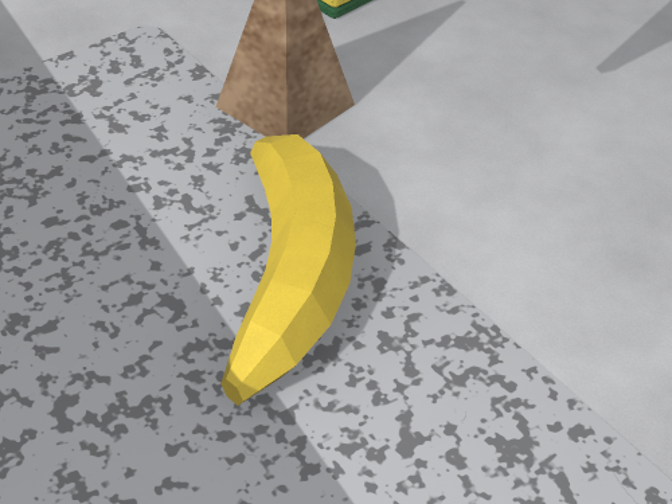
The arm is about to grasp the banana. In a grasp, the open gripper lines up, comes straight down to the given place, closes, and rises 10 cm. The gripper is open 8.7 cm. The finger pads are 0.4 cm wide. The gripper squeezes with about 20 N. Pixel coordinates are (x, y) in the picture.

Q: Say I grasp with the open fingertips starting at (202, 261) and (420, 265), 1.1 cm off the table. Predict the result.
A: It's held firmly, and lifts cleanly.
